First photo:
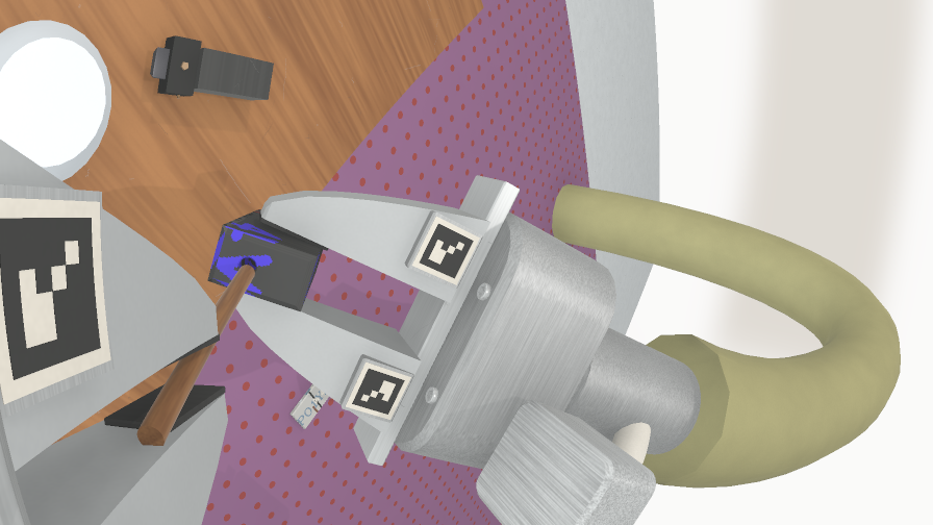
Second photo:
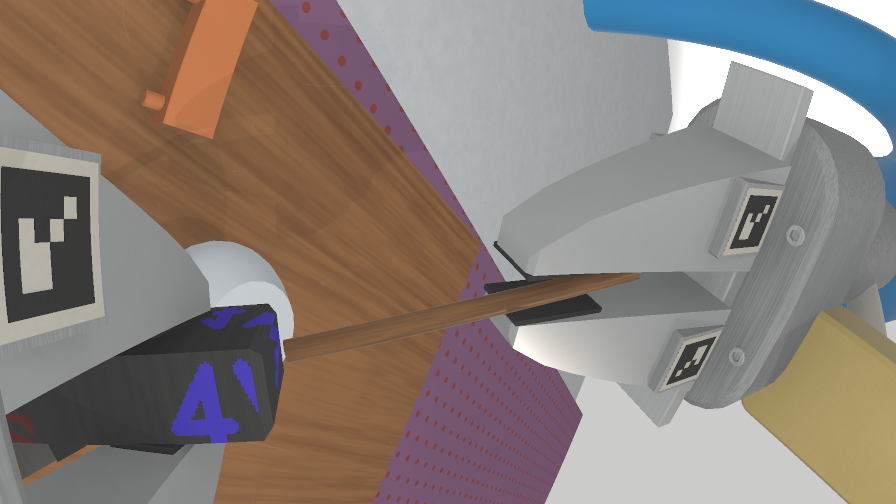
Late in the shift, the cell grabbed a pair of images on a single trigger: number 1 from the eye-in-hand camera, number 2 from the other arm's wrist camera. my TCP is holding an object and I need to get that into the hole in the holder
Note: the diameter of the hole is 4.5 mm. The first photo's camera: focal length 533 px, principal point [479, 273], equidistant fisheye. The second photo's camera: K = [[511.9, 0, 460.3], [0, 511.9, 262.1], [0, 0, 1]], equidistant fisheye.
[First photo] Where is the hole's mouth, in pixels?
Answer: [247, 266]

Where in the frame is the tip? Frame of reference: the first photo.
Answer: [246, 272]

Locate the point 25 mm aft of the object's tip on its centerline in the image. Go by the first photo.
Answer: [221, 314]

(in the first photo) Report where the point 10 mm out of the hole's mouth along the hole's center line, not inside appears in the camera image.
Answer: [238, 274]

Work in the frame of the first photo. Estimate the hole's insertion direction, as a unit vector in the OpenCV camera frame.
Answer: [-0.22, -0.19, 0.96]

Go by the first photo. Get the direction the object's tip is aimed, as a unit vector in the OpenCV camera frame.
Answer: [-0.19, -0.33, 0.92]

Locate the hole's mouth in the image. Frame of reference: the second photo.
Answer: [276, 355]

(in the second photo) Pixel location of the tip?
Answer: [286, 351]

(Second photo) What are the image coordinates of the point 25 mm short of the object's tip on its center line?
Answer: [426, 320]

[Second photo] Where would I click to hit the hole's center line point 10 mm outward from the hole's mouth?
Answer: [332, 351]

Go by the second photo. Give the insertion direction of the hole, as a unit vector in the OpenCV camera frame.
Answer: [-0.97, 0.07, -0.24]

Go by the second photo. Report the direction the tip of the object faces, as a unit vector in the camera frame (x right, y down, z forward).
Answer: [-0.96, 0.21, -0.19]

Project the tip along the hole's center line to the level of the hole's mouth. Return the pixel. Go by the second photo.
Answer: [275, 352]

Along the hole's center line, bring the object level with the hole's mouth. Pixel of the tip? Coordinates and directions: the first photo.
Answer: [248, 271]

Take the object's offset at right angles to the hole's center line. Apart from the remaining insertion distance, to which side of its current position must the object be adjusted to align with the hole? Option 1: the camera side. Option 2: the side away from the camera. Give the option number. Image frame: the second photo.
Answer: 2

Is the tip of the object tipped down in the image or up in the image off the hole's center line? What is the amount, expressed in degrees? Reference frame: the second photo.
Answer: 7° down

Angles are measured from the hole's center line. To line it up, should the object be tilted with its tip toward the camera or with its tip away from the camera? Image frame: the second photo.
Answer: Tilt it 4° with its tip toward the camera.

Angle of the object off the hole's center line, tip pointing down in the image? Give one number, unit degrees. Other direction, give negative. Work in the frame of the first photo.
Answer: -8
